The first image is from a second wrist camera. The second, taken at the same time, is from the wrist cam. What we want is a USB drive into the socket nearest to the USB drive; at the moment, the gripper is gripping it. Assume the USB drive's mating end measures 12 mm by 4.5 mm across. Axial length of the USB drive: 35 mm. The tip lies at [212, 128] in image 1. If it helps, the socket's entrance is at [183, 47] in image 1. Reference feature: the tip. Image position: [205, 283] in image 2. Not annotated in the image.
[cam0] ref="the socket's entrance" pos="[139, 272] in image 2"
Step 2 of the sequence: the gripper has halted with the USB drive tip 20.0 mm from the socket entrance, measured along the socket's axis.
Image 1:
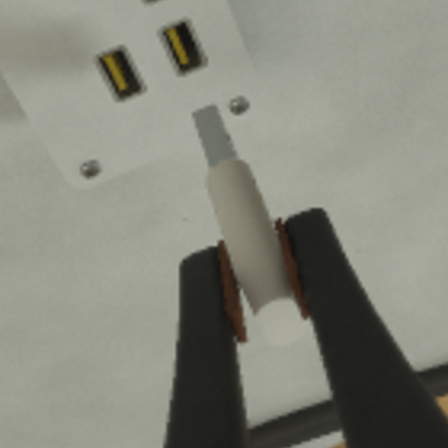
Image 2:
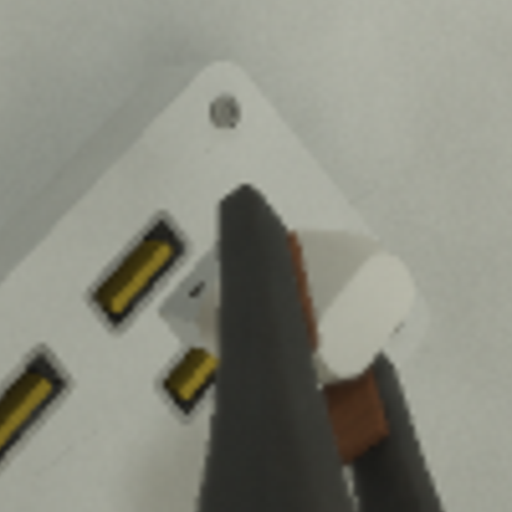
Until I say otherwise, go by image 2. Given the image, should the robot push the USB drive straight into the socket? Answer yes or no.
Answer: Yes. It's lined up and straight, so slide it straight in.
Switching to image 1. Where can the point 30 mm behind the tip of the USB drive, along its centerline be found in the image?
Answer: [269, 288]
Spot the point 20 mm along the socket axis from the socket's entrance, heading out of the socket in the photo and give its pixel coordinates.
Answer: [212, 129]
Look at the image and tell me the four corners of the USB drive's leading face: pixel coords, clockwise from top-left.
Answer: [190, 112], [215, 101], [234, 144], [210, 154]
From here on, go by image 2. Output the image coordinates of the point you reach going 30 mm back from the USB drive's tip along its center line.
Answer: [338, 308]
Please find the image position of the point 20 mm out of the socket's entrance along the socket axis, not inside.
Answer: [206, 284]
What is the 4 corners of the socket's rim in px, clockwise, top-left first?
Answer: [162, 217], [186, 248], [116, 328], [90, 296]
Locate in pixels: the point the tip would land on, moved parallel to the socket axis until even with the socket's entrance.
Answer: [139, 271]
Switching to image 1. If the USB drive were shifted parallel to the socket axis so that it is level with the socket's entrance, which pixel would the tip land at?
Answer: [184, 47]
